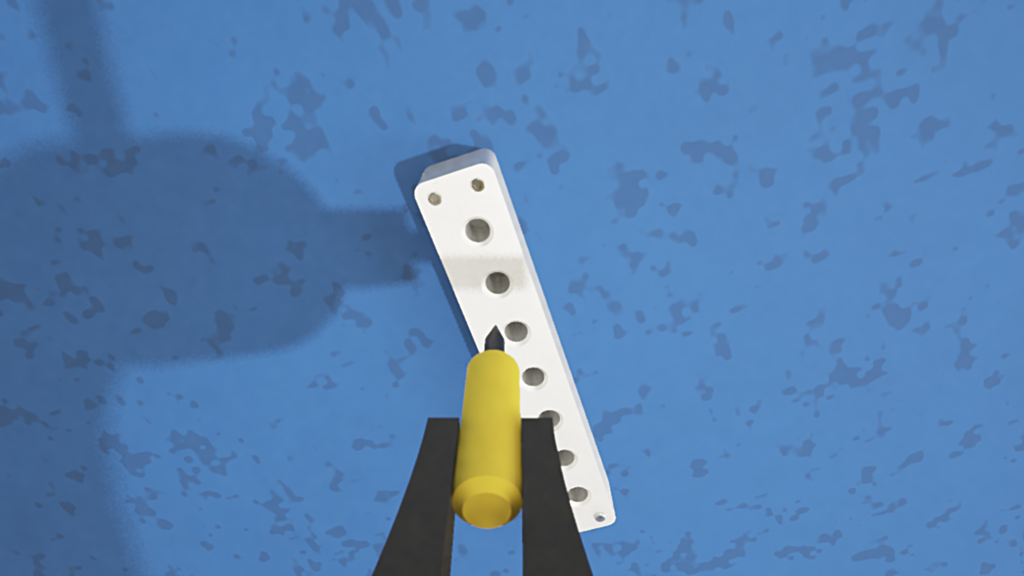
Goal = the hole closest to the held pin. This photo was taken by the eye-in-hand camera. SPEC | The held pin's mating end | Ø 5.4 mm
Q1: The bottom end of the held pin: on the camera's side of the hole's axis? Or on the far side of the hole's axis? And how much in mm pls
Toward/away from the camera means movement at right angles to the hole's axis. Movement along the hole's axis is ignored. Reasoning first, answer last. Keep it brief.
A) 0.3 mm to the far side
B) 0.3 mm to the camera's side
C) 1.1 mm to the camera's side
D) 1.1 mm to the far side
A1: Leading end at (495, 325), hole at (497, 284)
Gap along the axis ≈ 27.7 mm
Pushed straight in, it lands at (497, 281)
Its miss has a component of 3.1 px towards the camera
Scale that way ≈ 2.91 px/mm
Offset = 3.1 / 2.91 = 1.1 mm
Answer: C
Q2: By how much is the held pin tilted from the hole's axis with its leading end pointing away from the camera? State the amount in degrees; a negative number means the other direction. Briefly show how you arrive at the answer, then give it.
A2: Leading end at (495, 325)
50 mm back along its center line: (489, 451)
If it were straight, that would be at (490, 450)
The difference has a component of 0.9 px away from the camera
At about 3.96 px/mm, that's 0.9 / 3.96 = 0.2 mm
Its back end leans asin(0.2 / 50) = 0° that way
Answer: 0
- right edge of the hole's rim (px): (510, 285)
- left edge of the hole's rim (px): (484, 284)
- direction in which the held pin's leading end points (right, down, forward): [0.00, -0.44, 0.90]
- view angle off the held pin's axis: 30 deg
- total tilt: 0 deg
